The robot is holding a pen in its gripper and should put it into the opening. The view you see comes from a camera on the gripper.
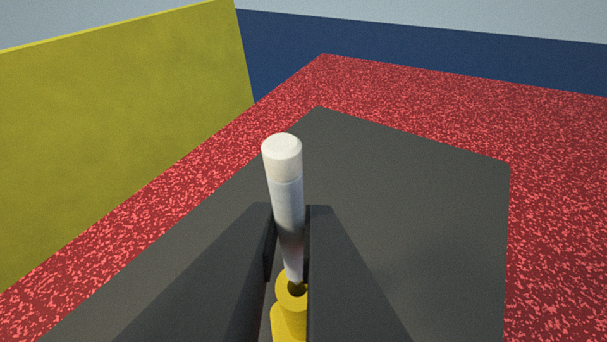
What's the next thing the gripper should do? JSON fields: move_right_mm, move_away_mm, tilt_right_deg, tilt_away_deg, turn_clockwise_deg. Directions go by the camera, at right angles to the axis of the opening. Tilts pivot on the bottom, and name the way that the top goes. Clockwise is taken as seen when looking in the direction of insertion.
{"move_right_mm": 0.1, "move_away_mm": 0.3, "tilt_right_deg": -1, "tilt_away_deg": 0, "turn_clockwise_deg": 0}
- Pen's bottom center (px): (297, 285)
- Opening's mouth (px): (297, 285)
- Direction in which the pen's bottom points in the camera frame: [0.01, 0.70, 0.72]
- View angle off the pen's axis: 19°
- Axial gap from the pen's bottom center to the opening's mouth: 2.1 mm
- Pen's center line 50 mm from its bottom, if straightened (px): (289, 232)
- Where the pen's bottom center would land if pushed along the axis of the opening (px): (297, 286)
